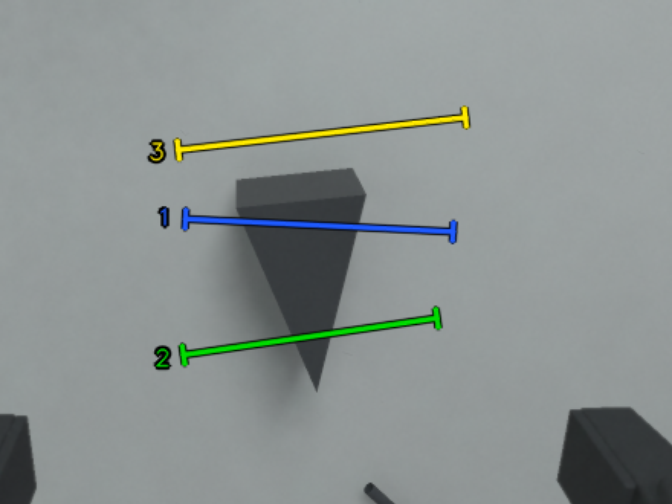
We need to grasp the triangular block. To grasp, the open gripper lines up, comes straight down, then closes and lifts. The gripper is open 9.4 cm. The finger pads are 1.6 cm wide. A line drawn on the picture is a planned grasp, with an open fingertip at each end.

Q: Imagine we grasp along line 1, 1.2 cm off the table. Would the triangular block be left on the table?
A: No
